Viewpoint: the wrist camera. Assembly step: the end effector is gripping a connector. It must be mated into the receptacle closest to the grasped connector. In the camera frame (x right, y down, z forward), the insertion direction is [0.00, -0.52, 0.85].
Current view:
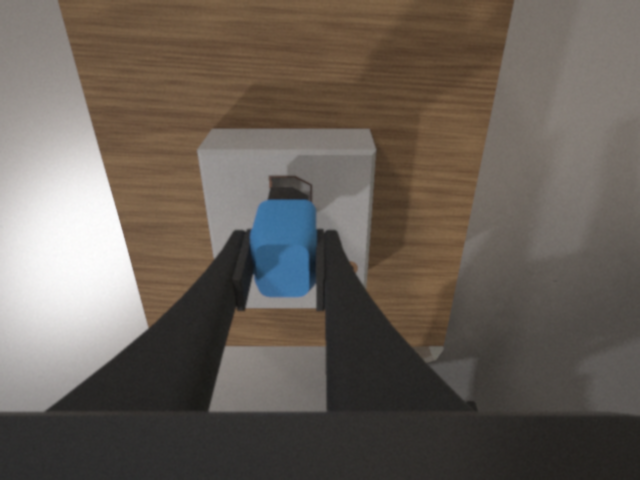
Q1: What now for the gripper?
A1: It's lined up and straight, so slide it straight in.
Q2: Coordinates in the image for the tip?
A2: (290, 212)
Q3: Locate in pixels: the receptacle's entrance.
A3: (291, 203)
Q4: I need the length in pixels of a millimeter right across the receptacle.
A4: 2.8
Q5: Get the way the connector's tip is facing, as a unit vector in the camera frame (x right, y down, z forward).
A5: [0.00, -0.52, 0.86]
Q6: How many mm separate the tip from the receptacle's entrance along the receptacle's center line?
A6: 6.4 mm
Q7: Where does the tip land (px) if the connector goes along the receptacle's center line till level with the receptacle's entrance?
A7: (291, 204)
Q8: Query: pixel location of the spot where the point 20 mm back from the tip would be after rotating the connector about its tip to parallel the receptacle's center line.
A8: (286, 243)
